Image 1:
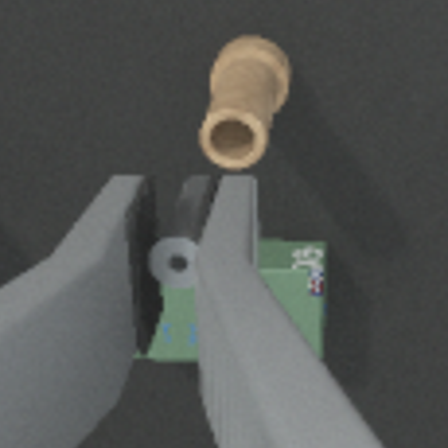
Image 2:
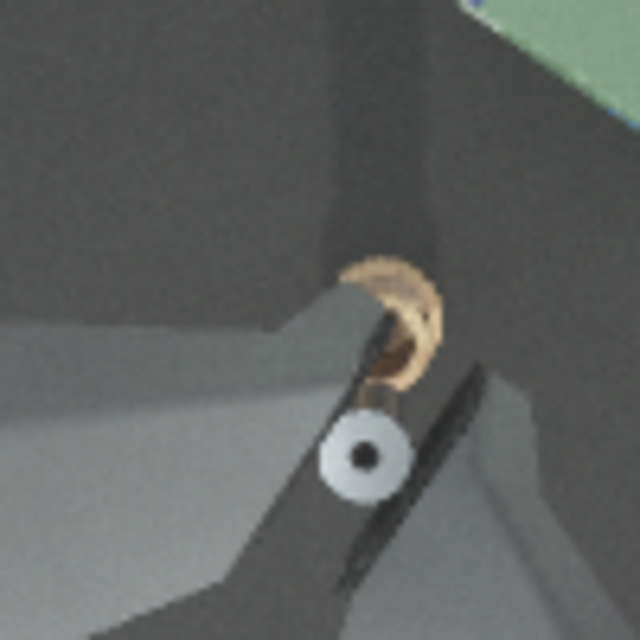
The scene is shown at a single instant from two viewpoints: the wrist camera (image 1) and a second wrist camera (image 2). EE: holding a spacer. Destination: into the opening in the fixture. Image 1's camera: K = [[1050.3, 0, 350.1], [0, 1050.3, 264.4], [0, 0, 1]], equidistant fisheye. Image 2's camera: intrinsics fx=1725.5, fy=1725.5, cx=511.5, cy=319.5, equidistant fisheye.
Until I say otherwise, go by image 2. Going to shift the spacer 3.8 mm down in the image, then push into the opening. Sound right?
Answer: No. That move goes the wrong way. Swing the spacer's back end 2 degrees up in the image, pivoting on its tip. Shift the spacer 3.8 mm up in the image. Then slide it straight in.
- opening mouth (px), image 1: (233, 140)
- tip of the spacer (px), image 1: (202, 192)
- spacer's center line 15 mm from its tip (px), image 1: (187, 235)
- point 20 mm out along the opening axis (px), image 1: (218, 191)
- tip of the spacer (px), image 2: (373, 409)
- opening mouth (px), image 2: (380, 344)
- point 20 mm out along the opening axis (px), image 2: (379, 365)
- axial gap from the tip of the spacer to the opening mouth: 26.8 mm
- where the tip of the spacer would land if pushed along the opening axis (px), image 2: (376, 375)
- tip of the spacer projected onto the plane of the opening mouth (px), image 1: (223, 123)
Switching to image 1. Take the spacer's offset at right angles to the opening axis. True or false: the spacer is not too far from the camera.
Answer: True
